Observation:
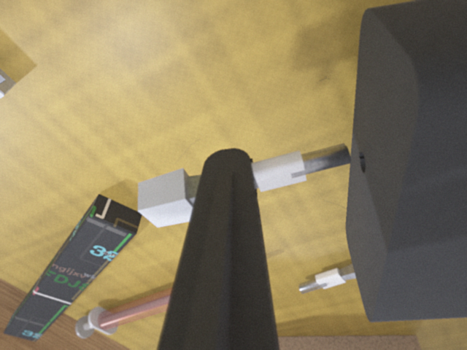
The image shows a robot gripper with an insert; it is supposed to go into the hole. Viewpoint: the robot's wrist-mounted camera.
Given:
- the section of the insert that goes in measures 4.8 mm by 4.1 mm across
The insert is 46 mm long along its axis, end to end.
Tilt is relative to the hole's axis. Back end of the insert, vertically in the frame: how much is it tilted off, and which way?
8°, down

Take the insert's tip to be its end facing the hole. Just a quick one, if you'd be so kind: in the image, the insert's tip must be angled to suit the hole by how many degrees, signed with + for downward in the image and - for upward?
+8°

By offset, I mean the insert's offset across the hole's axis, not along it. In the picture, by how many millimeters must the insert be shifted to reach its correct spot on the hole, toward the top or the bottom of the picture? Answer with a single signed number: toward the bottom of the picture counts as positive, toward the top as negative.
+2.1 mm

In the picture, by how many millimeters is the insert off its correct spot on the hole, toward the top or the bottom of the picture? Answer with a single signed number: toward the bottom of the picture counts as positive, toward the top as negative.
-2.1 mm

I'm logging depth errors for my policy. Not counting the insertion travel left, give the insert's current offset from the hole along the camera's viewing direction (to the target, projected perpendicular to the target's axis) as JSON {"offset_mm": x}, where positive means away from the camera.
{"offset_mm": -2.1}
